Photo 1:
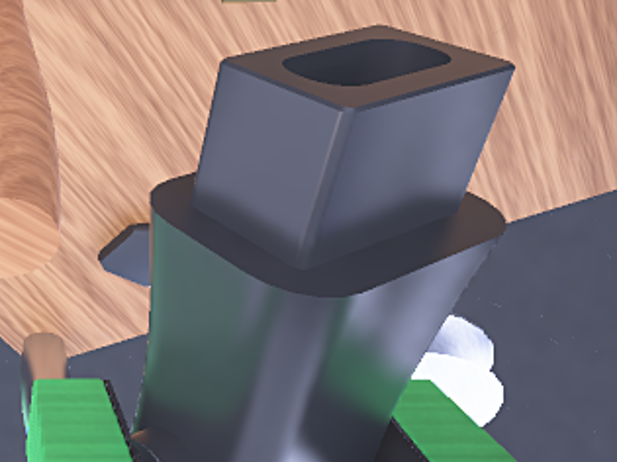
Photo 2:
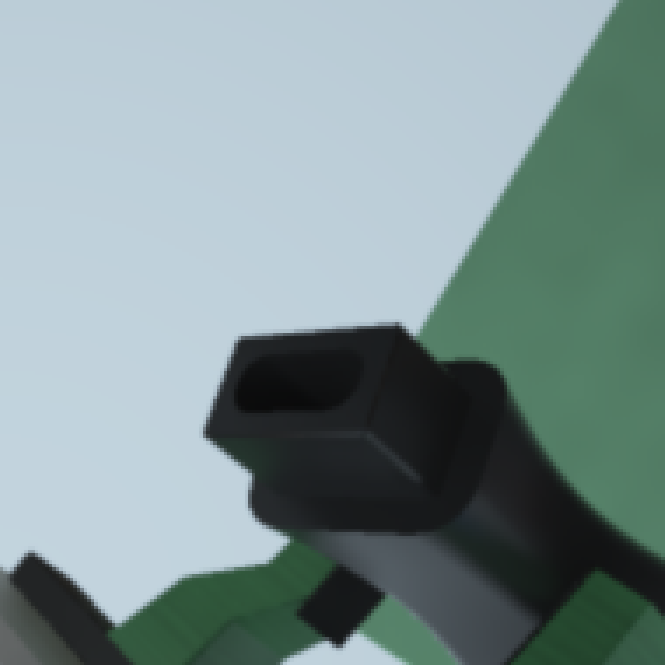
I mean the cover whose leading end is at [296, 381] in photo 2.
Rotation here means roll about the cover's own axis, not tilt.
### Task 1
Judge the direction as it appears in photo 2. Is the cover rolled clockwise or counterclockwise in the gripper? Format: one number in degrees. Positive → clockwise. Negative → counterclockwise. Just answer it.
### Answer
-26
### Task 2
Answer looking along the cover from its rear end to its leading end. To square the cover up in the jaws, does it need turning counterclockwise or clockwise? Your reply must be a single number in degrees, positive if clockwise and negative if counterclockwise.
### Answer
-26
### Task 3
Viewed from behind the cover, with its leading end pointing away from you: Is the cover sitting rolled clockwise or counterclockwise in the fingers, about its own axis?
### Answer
Clockwise
